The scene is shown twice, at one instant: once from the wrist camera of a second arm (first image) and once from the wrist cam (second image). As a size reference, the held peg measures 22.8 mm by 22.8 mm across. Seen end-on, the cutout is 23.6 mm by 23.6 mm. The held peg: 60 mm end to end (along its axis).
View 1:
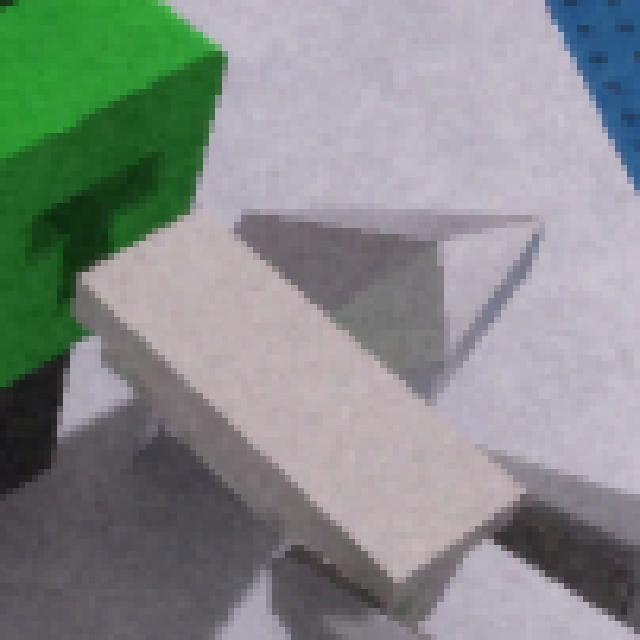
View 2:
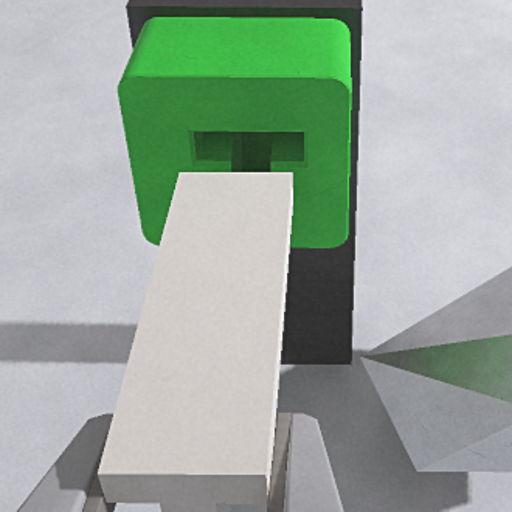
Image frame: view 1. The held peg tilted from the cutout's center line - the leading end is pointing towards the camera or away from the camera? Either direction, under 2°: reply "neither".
neither
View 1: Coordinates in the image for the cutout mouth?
(90, 245)
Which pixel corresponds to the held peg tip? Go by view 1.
(130, 297)
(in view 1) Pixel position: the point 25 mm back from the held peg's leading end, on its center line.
(248, 408)
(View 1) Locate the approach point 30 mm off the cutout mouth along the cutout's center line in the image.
(228, 374)
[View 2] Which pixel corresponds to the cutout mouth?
(250, 176)
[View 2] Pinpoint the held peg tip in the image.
(239, 213)
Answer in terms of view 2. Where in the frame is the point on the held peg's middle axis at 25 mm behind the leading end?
(223, 312)
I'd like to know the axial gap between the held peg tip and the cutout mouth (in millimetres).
10.7
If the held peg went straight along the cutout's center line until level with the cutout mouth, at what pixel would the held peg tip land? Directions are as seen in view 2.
(245, 178)
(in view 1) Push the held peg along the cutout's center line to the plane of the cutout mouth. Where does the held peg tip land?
(82, 252)
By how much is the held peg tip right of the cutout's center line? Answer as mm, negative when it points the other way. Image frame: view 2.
-1.2
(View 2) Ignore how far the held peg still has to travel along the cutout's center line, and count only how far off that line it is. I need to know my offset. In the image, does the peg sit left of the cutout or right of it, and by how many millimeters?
Left of it, 1.2 mm
